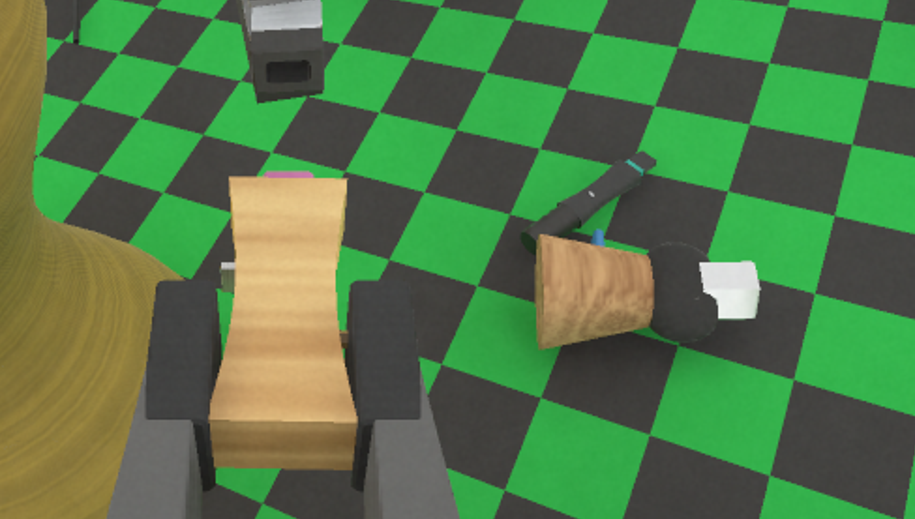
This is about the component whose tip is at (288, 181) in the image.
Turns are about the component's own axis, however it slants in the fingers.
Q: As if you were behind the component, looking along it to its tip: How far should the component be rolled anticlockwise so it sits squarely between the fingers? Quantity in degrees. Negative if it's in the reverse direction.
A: 0.0
